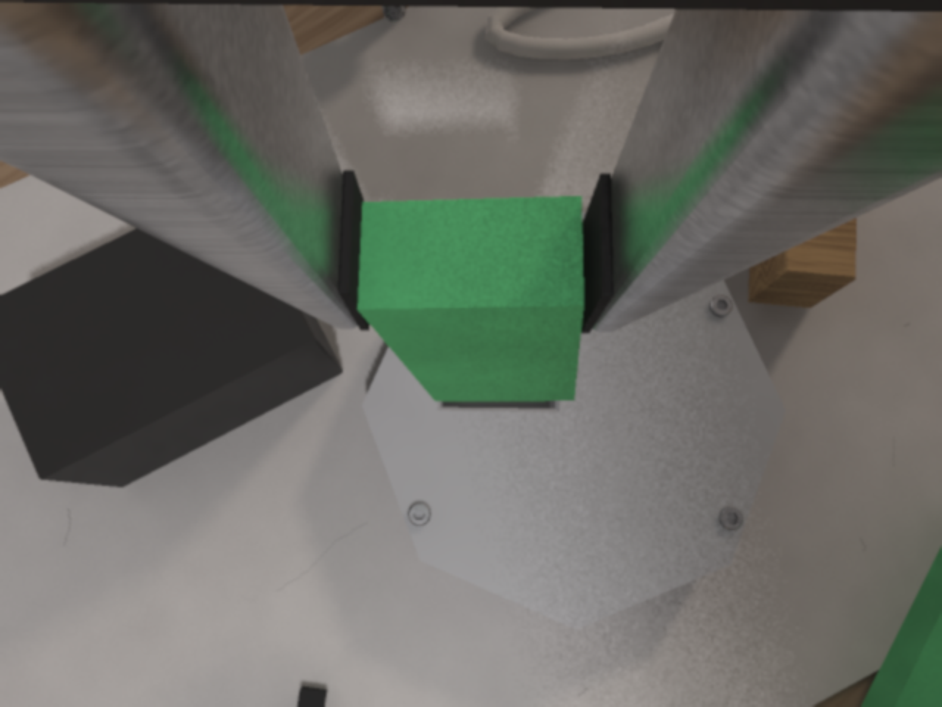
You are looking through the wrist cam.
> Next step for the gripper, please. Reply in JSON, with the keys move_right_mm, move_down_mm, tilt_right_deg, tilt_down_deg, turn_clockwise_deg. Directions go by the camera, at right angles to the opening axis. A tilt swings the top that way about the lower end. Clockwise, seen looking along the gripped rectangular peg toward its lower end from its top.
{"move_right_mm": 0.0, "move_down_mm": -5.0, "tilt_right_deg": 6, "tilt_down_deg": 2, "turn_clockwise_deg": 0}
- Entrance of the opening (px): (498, 377)
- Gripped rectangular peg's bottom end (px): (504, 366)
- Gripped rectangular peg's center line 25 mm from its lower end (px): (496, 339)
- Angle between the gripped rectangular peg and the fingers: 6 deg
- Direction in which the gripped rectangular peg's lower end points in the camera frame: [0.10, 0.23, 0.97]

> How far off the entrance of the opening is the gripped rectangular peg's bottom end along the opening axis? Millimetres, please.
Unclear when looking along the axis: roughly 32 to 57 mm. A look from the side would help.
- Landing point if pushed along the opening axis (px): (498, 395)
